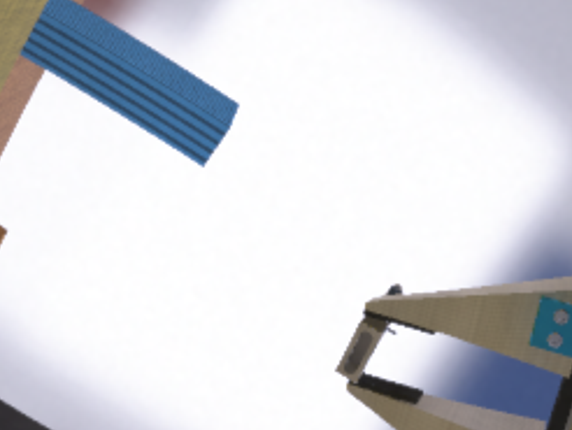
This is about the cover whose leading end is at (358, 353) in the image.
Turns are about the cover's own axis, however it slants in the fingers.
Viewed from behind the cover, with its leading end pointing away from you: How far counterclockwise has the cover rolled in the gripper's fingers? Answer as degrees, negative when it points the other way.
15
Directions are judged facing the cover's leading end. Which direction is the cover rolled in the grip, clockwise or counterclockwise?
Clockwise
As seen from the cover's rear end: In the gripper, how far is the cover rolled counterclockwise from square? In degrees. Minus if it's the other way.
15
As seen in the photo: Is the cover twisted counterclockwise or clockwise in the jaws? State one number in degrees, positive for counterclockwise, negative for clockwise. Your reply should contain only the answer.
-15
